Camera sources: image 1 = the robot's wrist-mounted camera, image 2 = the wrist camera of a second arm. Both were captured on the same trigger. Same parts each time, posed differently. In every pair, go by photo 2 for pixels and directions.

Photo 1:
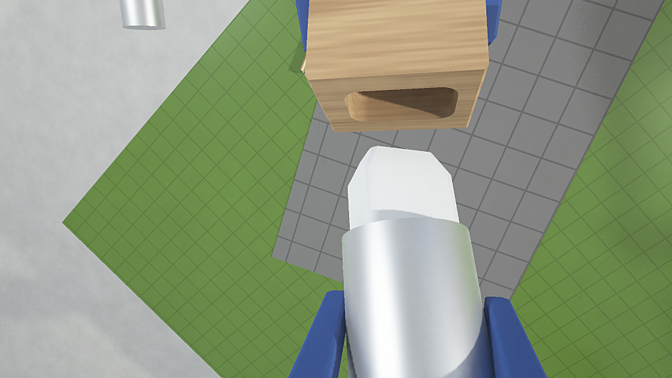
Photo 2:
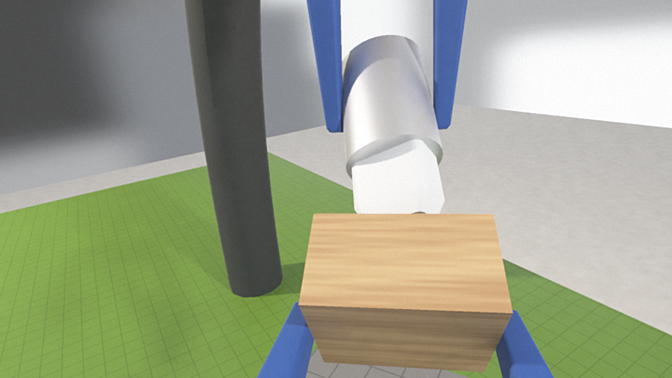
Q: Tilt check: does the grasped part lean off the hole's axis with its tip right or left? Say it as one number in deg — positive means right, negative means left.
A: 6
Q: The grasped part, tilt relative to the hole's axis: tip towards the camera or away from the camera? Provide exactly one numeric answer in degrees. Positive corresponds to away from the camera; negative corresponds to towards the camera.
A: 10
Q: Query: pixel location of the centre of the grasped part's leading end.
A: [401, 225]
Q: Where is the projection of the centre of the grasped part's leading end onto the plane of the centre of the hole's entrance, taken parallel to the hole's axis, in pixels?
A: [402, 263]

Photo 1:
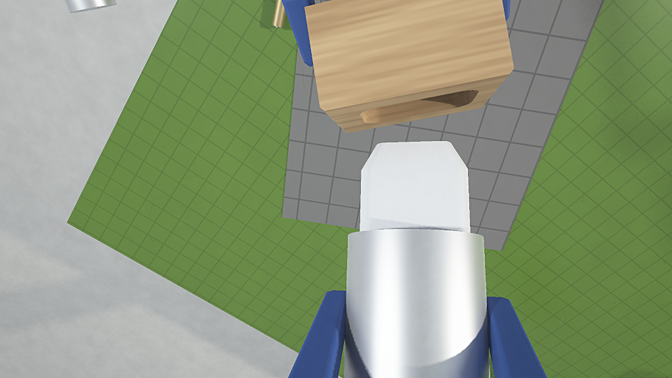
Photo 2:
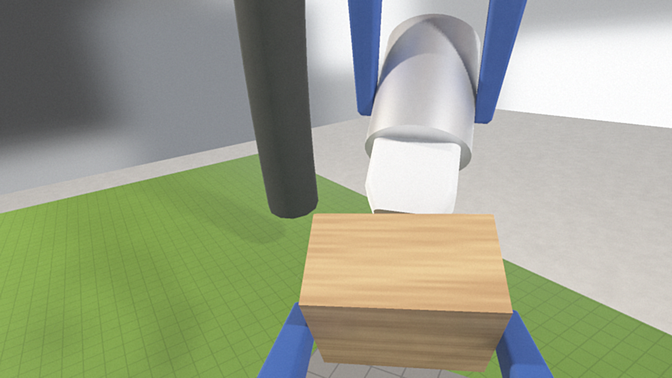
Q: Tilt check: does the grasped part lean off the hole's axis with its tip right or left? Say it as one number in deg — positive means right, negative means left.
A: -9
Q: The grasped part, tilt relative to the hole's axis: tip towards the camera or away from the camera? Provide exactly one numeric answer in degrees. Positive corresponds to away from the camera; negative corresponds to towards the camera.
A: 13
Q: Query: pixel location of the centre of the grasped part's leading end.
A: [406, 220]
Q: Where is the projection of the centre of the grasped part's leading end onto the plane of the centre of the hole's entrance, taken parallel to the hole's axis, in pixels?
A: [406, 251]

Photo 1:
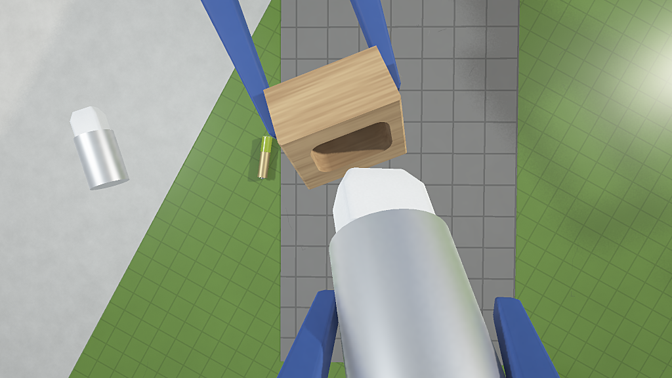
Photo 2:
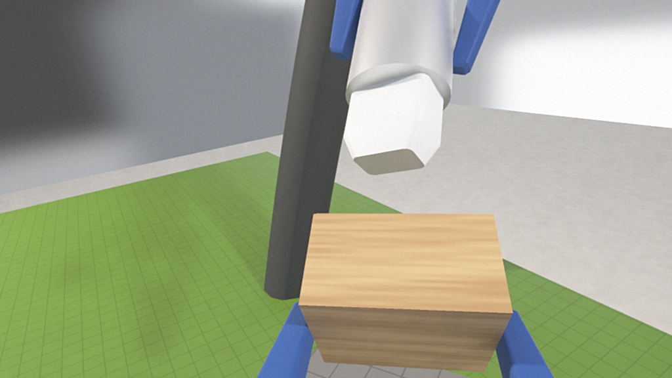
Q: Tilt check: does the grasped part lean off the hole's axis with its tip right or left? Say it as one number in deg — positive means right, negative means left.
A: -6
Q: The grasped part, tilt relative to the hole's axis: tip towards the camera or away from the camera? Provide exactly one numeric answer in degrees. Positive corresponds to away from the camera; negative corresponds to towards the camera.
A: 15
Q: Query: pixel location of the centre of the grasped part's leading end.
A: [388, 162]
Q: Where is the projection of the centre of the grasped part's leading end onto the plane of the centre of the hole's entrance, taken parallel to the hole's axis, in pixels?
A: [387, 225]

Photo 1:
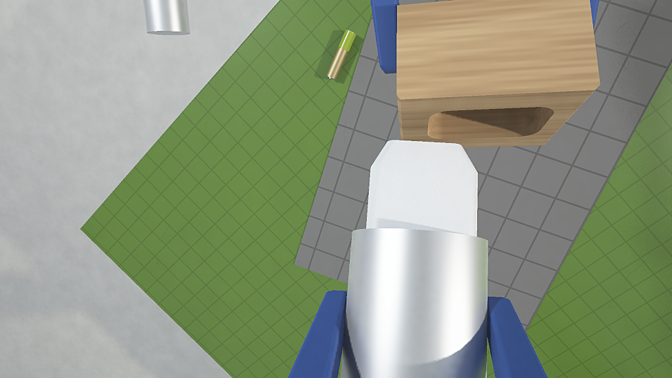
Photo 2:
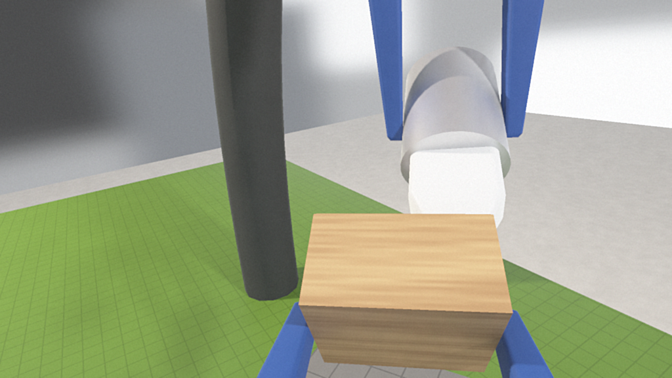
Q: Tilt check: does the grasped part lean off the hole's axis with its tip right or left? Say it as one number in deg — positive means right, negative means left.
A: -3
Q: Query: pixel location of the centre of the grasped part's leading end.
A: [456, 227]
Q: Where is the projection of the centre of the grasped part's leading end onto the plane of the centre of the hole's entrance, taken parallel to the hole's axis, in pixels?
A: [459, 249]
